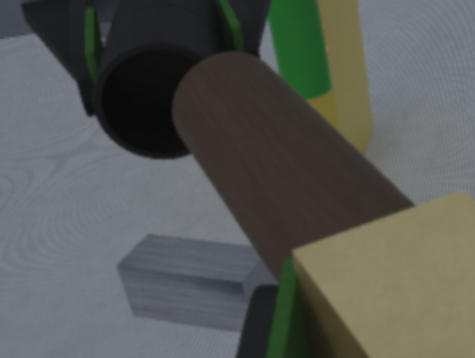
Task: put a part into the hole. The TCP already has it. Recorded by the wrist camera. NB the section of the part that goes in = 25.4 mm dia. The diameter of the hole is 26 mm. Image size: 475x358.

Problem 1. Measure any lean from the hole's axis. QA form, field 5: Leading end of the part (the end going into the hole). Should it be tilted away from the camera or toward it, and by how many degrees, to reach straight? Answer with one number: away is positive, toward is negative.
-3°

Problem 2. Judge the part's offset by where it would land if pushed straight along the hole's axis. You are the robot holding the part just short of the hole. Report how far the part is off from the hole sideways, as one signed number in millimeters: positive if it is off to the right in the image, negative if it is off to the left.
+14.0 mm

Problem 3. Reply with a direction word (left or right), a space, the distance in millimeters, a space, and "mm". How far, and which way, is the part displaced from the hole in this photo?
right 14.0 mm

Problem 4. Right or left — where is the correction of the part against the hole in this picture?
Left

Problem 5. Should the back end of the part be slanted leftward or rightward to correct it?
It should be slanted leftward.

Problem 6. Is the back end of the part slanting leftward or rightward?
It slants rightward.

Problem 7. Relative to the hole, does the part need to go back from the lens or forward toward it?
Back from the lens, 2.3 mm.

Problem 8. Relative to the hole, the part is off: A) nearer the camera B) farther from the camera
A

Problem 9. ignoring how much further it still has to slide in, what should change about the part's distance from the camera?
make it farther
